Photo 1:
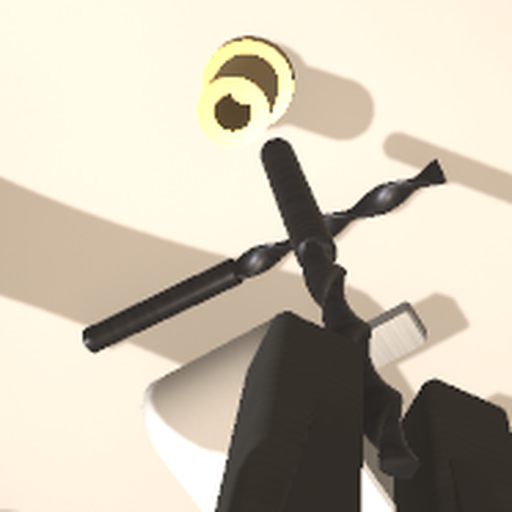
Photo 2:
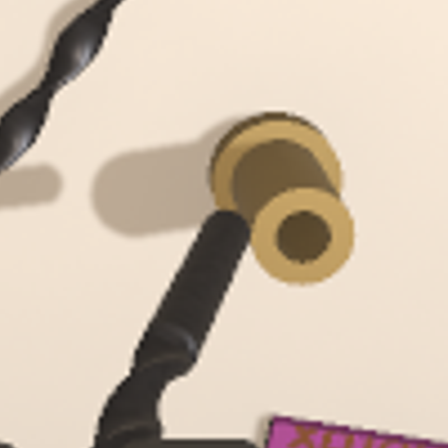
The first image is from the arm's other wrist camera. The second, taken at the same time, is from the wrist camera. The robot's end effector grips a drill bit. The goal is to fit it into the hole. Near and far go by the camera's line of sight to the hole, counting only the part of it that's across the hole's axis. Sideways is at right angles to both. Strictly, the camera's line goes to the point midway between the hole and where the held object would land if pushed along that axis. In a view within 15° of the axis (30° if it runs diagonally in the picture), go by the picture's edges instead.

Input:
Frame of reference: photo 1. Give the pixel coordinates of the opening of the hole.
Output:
(232, 112)

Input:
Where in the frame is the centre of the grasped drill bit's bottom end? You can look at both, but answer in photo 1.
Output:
(276, 152)

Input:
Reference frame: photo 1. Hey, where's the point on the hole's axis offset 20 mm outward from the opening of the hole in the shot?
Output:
(211, 152)

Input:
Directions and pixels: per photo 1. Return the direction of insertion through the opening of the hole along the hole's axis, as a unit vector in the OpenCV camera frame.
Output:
[0.03, -0.29, 0.96]

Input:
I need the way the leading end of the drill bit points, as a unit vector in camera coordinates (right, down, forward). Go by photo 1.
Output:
[-0.20, -0.40, 0.90]

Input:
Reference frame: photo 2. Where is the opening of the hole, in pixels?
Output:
(303, 237)

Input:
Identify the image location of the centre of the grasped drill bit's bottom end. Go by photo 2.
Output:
(227, 230)

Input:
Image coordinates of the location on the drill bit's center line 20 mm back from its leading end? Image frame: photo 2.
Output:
(189, 306)

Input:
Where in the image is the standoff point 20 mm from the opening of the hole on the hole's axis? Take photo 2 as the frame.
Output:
(340, 315)

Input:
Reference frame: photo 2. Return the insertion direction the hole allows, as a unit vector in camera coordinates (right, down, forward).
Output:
[0.03, -0.29, 0.96]

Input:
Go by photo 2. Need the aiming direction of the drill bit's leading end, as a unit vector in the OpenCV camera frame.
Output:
[0.29, -0.28, 0.91]

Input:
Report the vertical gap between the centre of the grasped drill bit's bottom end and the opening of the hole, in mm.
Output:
3

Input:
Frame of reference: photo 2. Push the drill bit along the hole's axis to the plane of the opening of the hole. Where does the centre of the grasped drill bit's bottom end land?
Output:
(224, 222)

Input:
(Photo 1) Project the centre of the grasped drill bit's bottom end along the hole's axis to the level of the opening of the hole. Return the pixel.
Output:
(277, 147)

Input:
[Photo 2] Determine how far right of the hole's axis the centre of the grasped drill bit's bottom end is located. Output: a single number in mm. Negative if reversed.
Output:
-6

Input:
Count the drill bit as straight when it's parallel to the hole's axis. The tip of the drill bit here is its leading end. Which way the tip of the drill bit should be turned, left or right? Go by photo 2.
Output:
It should be turned to the left.

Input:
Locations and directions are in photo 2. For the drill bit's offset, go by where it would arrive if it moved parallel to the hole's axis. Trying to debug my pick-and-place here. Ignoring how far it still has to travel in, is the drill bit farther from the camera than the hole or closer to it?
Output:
Closer

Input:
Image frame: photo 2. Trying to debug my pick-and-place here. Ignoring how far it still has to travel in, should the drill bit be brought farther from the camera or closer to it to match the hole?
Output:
Farther

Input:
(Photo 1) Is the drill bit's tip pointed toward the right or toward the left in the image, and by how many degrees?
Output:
Toward the left, 15°
